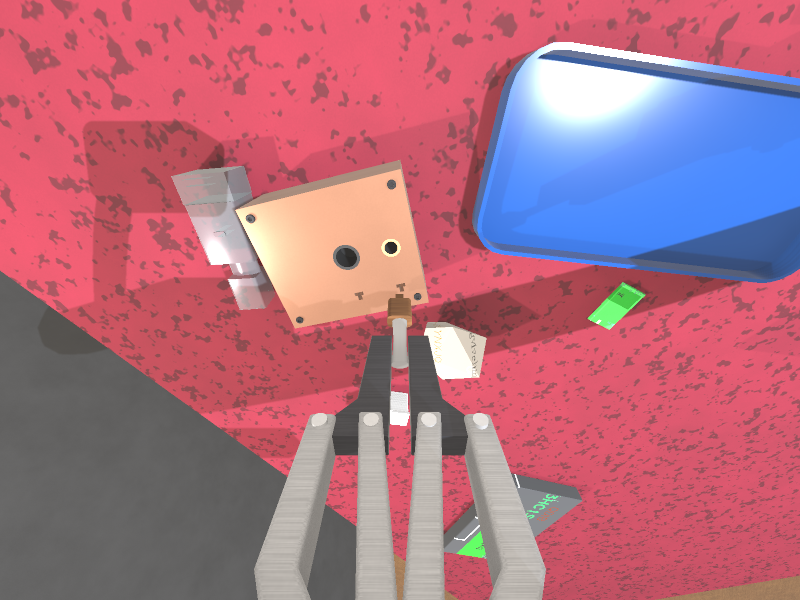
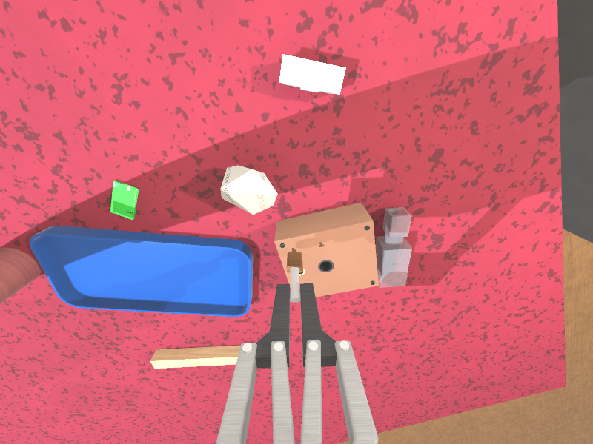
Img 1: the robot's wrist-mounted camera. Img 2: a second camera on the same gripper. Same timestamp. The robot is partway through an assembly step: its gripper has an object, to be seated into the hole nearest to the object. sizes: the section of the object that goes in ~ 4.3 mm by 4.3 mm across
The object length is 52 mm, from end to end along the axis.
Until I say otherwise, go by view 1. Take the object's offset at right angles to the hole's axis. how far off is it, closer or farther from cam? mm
farther, 3.0 mm
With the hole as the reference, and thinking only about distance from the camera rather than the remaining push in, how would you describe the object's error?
Further from the camera than the target
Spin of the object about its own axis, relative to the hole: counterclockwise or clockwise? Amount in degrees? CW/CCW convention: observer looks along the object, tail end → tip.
Hard to tell from this view: probably between 22° clockwise and 13° counterclockwise. I'd look again from closer, or from another side.
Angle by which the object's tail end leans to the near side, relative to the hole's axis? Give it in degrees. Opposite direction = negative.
-1
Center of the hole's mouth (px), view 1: [401, 287]
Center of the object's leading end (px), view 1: [399, 297]
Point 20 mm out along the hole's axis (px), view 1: [401, 306]
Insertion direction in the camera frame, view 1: [0.00, -0.51, 0.86]
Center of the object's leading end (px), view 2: [294, 251]
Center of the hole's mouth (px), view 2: [293, 250]
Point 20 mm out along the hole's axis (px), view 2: [293, 265]
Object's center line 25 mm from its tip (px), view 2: [294, 271]
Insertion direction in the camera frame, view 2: [-0.02, -0.48, 0.88]
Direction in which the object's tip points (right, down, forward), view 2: [-0.01, -0.47, 0.88]
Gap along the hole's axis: 5.4 mm
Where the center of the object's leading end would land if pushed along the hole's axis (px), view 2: [294, 247]
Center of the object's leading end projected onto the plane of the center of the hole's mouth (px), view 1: [399, 292]
